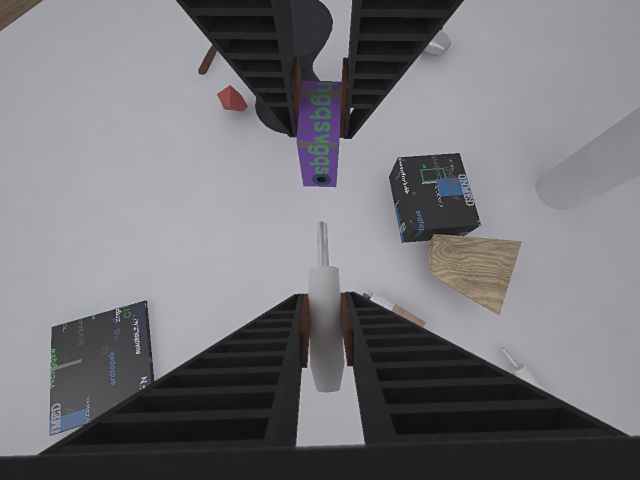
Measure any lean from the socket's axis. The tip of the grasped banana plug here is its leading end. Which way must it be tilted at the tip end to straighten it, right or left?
right
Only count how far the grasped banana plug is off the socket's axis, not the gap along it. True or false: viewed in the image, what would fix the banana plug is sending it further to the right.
False
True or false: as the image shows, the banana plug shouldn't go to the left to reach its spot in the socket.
False
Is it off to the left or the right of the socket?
right
